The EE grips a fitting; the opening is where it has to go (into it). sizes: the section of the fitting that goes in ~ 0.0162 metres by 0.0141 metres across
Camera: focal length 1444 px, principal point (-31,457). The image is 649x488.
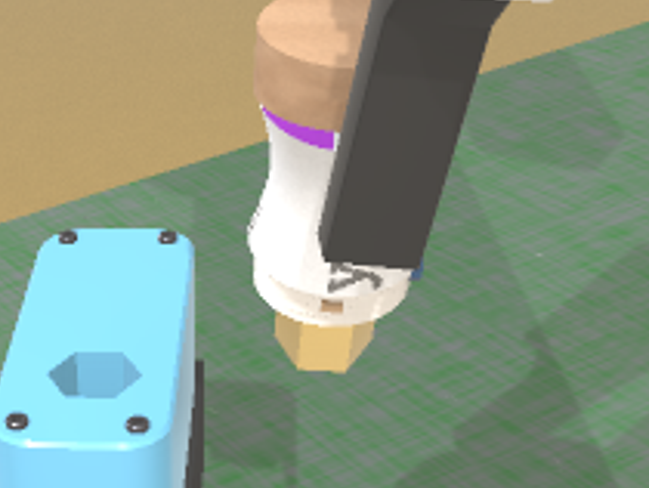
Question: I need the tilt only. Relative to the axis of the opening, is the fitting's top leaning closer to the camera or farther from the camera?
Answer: Closer
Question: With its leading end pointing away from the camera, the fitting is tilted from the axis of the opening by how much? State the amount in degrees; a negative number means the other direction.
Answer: 19
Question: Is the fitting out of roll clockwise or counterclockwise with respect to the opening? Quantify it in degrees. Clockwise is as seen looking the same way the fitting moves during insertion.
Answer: 1° clockwise
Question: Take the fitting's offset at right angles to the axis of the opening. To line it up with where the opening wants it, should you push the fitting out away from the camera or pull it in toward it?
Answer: Pull in
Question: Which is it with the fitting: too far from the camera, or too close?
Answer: Too far from the camera, 6 mm.
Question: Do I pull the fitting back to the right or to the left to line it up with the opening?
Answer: left
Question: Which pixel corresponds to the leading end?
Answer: (322,340)
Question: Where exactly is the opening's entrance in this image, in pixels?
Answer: (94,374)
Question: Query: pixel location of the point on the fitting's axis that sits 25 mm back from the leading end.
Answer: (335,239)
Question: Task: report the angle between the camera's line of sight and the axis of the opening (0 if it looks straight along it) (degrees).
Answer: 57
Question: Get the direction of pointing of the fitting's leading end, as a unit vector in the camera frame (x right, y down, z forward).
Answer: [0.11, 0.57, 0.82]
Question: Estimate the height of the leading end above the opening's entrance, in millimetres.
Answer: 3
